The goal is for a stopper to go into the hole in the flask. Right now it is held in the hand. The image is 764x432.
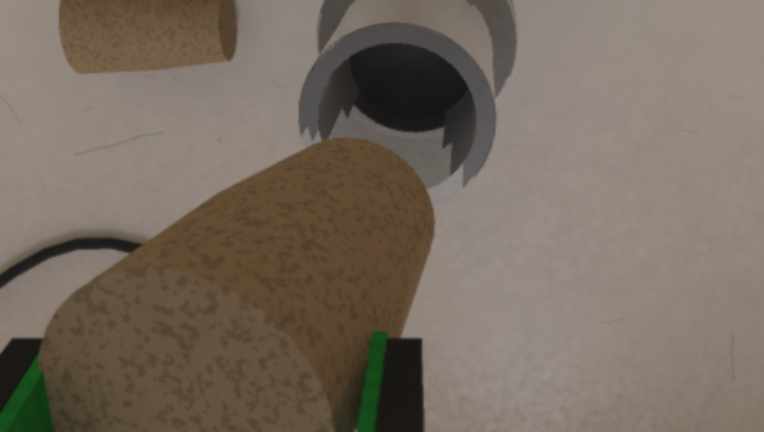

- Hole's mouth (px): (397, 120)
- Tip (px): (354, 215)
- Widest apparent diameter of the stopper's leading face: 165 px
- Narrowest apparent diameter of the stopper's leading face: 142 px
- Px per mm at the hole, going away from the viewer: 5.9
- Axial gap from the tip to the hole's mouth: 39.7 mm
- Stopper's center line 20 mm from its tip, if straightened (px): (331, 294)
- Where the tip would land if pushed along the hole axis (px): (384, 117)
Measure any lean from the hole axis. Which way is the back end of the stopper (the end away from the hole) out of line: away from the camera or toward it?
Away from the camera
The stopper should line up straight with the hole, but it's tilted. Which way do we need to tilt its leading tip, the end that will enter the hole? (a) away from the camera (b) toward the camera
a
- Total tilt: 13°
